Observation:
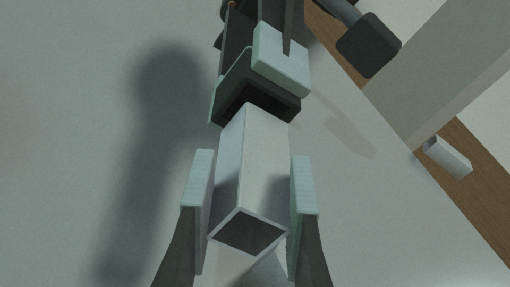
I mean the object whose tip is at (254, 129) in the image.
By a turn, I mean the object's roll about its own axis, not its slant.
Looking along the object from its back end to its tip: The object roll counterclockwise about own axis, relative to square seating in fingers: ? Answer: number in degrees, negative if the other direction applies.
-31
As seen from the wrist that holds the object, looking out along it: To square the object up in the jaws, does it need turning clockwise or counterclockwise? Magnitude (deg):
Counterclockwise, 31°
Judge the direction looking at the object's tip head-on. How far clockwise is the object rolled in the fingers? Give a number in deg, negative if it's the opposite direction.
-31
